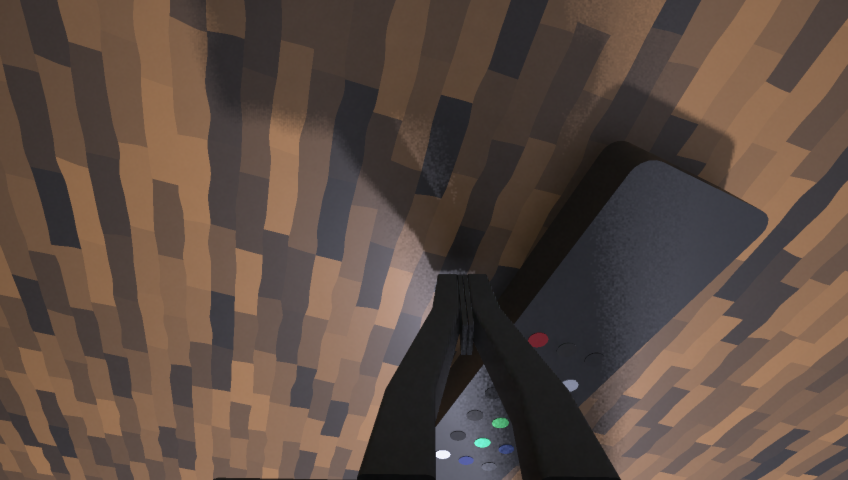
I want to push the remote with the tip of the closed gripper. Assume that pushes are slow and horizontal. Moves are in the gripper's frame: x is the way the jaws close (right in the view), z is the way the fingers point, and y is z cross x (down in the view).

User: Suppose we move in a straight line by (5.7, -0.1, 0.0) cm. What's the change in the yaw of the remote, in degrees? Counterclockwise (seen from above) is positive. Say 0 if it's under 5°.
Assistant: -25
